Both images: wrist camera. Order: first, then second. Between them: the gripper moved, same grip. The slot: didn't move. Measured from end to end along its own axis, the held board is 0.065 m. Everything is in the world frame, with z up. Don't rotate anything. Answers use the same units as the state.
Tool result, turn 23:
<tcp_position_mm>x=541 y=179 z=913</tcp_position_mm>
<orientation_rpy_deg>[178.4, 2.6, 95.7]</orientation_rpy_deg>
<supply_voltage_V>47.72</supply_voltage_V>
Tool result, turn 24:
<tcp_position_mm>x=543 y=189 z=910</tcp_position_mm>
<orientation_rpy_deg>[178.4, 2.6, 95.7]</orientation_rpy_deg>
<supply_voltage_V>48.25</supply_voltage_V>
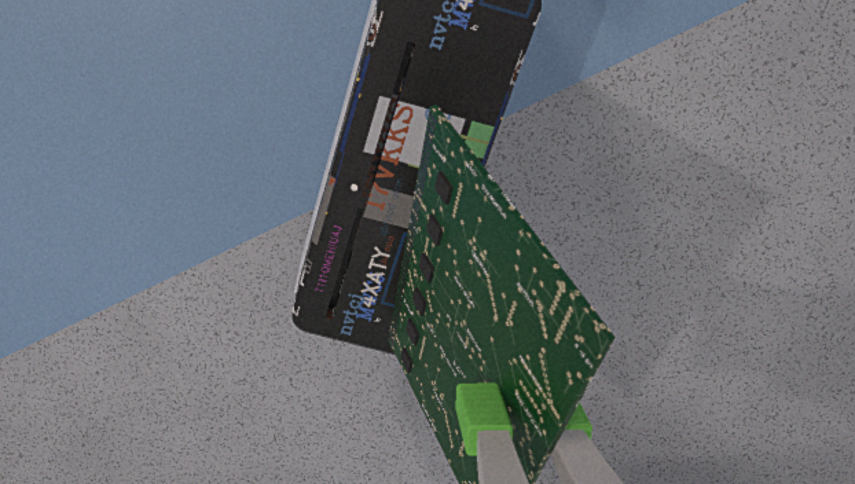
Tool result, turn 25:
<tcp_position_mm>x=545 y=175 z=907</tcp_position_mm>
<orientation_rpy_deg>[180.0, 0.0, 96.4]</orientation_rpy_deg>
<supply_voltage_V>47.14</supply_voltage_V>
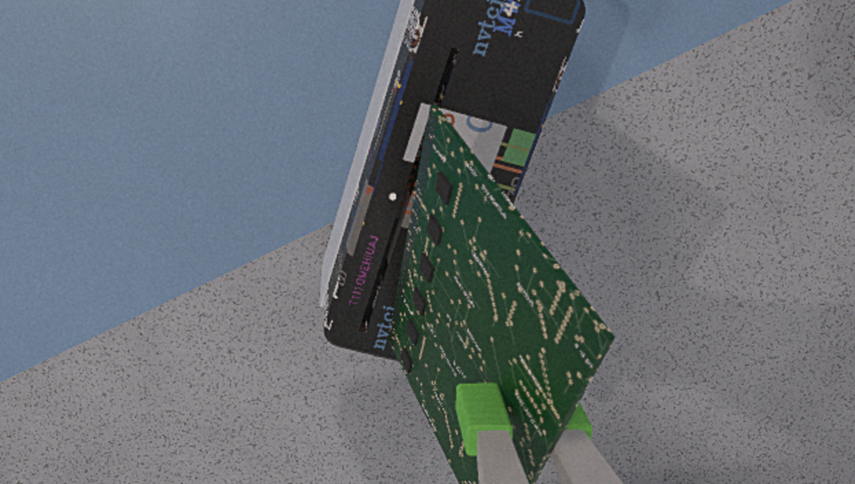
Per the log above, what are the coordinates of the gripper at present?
x=545 y=175 z=907

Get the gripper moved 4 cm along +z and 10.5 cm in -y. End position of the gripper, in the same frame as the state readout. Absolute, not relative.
x=545 y=70 z=947
